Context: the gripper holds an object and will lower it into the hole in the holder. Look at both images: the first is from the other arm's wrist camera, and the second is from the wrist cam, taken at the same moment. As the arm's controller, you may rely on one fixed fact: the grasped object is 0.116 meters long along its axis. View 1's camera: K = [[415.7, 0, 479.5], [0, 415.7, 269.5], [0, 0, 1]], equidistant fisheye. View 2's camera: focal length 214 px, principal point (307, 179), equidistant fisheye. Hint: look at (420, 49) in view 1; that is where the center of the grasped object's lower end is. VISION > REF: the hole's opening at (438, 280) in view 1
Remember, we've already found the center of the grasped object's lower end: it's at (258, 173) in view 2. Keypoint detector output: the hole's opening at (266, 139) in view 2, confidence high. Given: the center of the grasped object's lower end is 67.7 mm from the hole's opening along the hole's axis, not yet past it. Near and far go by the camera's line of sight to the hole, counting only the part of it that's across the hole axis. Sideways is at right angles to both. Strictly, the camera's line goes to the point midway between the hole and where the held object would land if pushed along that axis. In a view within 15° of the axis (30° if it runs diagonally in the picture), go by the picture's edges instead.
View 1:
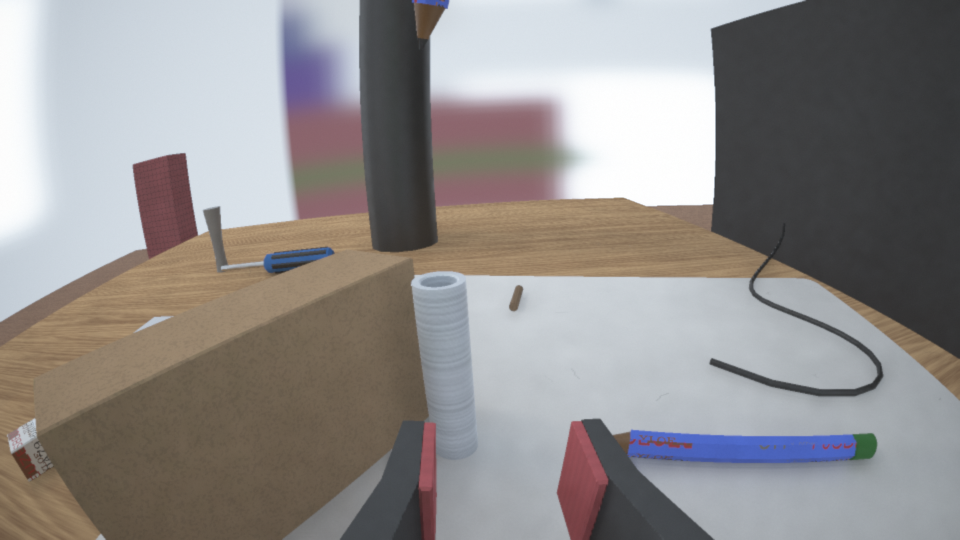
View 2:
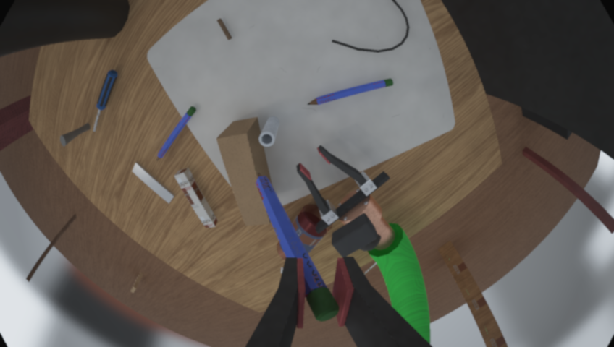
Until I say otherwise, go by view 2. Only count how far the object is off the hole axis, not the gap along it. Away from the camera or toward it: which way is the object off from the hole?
away
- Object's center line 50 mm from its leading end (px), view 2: (276, 213)
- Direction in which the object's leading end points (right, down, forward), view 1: [-0.22, 0.83, 0.51]
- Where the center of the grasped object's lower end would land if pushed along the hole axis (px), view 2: (269, 141)
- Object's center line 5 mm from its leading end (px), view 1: (424, 32)

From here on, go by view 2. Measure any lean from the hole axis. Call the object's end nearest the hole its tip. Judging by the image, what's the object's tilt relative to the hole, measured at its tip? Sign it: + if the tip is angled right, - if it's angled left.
-19°

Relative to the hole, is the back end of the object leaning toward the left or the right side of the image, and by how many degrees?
Toward the right side, 19 degrees
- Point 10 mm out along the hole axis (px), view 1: (435, 248)
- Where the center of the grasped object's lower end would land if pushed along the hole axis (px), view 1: (437, 283)
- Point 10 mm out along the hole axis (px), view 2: (265, 142)

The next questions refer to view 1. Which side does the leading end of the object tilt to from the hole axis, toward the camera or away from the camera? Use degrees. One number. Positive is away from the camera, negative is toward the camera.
15

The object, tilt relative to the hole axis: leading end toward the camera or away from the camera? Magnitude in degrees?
Away, 15°

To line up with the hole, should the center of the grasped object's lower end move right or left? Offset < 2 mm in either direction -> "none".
none

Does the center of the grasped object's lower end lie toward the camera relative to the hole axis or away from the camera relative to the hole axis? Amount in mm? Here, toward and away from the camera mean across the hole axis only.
Toward, 3 mm

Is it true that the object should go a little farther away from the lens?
Yes
